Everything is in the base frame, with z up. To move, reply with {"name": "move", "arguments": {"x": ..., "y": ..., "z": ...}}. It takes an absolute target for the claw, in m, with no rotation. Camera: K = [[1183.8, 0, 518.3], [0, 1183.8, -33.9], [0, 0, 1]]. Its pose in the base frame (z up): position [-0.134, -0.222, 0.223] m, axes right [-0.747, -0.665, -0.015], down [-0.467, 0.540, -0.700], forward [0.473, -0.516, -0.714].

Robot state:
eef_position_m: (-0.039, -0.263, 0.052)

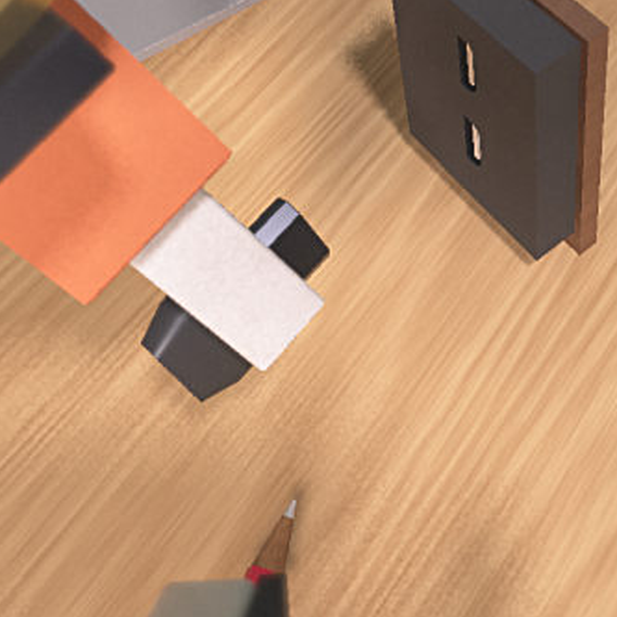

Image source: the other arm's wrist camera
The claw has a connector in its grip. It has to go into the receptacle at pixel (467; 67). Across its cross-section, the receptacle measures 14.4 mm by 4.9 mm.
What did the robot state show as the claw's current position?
(-0.039, -0.263, 0.052)
